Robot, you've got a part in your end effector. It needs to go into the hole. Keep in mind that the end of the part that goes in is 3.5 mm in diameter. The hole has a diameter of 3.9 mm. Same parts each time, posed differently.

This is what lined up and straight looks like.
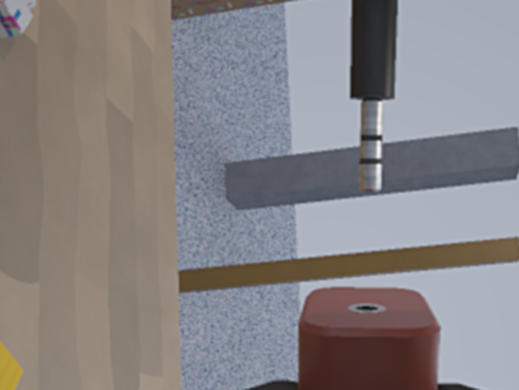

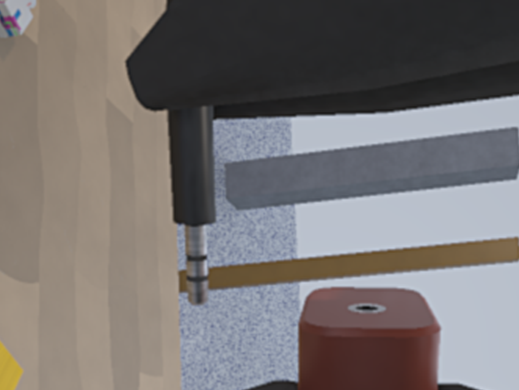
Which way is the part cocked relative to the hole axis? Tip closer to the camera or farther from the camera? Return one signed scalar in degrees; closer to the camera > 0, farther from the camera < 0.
-4

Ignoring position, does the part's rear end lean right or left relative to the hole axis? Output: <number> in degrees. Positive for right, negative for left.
1

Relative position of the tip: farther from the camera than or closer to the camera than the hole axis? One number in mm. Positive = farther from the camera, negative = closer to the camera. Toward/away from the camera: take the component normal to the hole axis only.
3.8

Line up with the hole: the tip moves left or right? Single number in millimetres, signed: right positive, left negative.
28.7

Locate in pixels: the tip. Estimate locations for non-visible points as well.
(198, 303)

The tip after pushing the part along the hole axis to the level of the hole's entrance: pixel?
(198, 304)

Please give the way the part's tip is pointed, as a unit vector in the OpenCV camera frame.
[-0.03, 0.93, 0.36]

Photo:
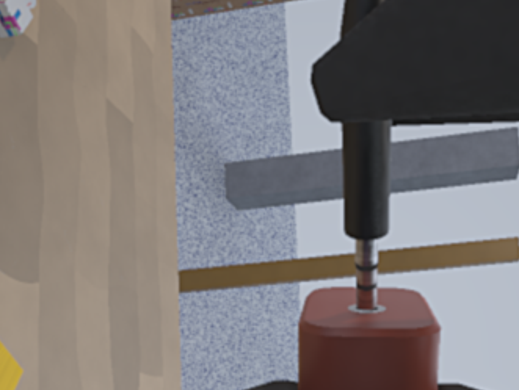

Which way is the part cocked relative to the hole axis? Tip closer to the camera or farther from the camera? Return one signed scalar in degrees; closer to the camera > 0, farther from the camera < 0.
-20

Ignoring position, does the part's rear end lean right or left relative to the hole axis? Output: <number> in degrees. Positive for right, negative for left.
-1

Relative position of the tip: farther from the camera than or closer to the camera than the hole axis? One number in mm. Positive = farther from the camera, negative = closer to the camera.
-1.5

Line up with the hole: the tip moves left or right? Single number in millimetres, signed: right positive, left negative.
0.1

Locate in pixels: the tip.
(366, 307)

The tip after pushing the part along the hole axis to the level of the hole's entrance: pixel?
(366, 310)

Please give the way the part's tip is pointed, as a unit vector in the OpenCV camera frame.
[0.03, 0.81, 0.59]

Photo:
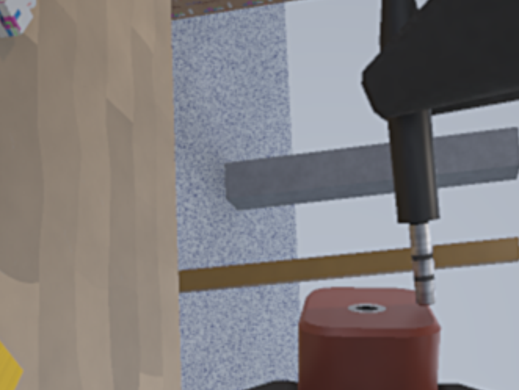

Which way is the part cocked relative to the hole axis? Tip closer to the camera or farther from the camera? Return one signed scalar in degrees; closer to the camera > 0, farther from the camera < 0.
1

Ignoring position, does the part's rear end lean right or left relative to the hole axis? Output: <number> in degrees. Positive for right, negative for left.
-8

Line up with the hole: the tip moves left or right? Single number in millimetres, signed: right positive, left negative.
-10.0

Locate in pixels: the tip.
(426, 304)

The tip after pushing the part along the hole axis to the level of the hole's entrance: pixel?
(426, 309)

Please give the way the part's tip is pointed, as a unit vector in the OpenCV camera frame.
[0.13, 0.96, 0.26]

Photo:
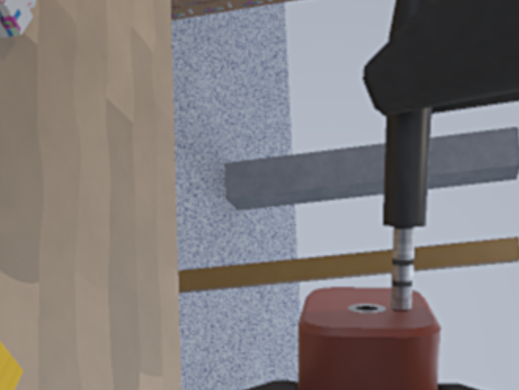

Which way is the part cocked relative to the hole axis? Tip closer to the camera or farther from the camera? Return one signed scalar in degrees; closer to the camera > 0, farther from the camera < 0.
0

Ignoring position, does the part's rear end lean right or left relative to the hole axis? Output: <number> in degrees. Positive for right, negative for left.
0

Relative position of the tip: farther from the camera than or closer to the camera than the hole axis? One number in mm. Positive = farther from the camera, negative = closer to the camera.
-1.2

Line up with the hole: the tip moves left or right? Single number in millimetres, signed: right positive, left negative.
-5.7

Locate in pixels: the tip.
(400, 310)

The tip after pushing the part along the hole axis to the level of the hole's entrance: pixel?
(400, 311)

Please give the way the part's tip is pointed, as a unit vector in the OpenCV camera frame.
[-0.01, 0.96, 0.29]

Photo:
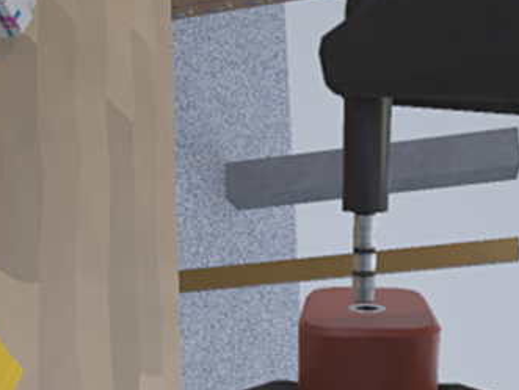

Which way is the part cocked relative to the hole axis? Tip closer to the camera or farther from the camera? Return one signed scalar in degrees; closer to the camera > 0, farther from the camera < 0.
0

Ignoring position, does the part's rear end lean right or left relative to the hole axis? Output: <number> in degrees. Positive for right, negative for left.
0

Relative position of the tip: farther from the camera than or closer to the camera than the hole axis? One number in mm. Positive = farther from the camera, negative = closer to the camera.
-7.7

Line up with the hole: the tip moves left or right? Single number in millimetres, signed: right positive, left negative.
0.7

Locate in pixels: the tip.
(362, 302)

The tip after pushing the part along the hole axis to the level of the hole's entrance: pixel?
(362, 319)

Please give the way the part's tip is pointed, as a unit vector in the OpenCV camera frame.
[-0.01, 0.96, 0.29]

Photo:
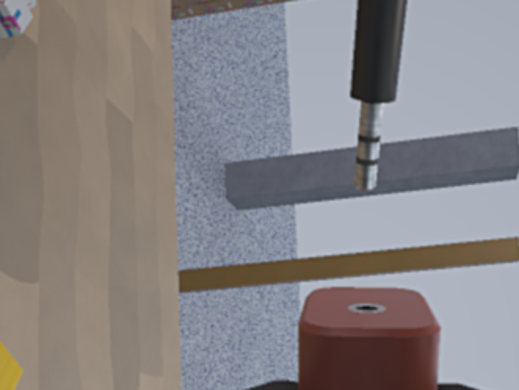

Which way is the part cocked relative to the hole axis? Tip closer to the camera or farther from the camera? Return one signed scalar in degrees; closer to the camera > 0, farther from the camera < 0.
-17

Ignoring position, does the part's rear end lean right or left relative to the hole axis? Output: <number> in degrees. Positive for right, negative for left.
4

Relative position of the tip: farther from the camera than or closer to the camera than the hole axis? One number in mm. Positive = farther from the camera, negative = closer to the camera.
0.8

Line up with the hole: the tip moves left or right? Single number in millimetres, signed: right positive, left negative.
0.9

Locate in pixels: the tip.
(364, 188)

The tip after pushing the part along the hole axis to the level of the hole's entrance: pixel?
(361, 307)

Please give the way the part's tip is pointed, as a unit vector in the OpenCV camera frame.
[-0.06, 0.83, 0.55]

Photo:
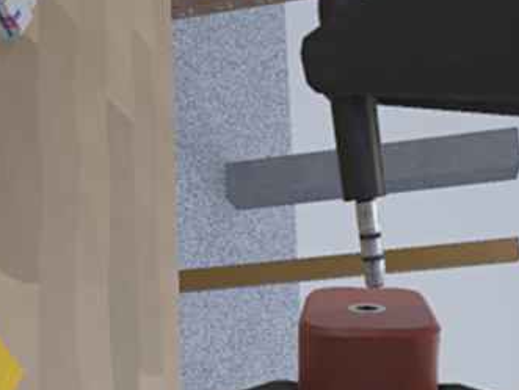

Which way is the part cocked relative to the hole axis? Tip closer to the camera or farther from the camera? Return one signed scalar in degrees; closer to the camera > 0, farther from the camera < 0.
0

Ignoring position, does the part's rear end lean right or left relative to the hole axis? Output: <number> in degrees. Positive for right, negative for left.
-9

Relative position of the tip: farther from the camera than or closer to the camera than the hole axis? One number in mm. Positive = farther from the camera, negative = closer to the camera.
-3.4

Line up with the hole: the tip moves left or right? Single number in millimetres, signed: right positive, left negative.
-1.4

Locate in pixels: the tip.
(376, 286)

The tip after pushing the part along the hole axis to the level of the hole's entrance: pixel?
(375, 313)

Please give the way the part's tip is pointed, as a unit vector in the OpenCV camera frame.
[0.14, 0.95, 0.27]
